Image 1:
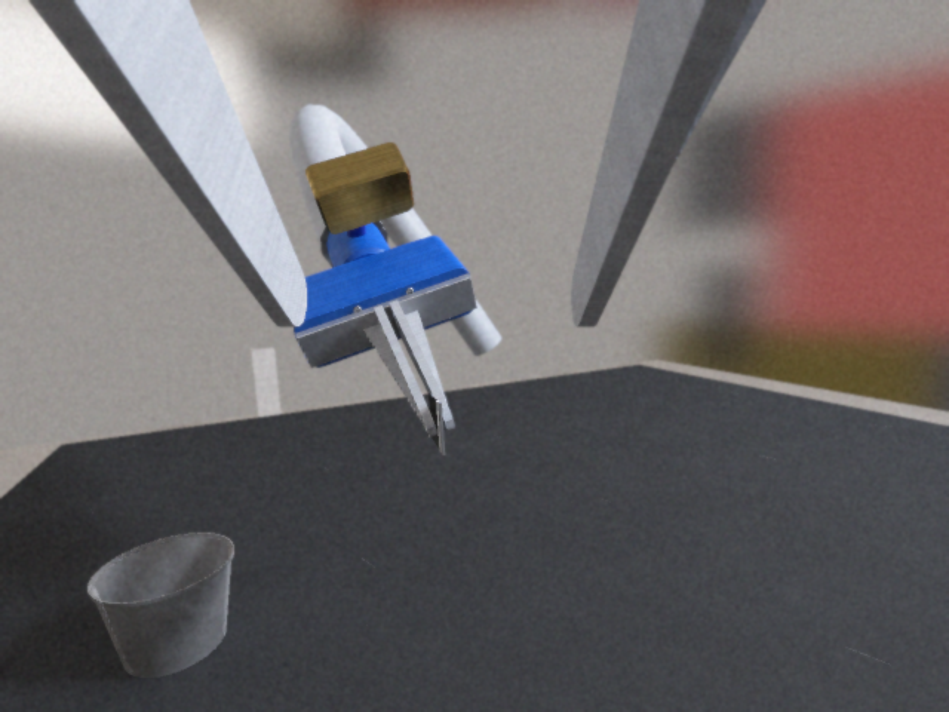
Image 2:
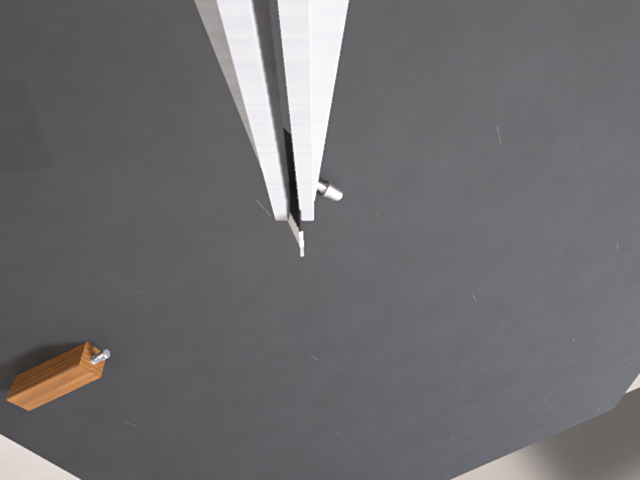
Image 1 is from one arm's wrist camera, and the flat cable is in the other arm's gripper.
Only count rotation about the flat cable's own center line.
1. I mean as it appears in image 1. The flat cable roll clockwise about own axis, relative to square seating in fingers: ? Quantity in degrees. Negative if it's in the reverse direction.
16
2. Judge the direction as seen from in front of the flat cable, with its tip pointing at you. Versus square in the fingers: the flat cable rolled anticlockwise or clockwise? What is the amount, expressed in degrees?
Clockwise, 16°
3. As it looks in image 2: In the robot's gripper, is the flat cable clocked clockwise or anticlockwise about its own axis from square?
Anticlockwise
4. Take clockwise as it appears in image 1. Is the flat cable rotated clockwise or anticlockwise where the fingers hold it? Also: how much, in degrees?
Clockwise, 16°
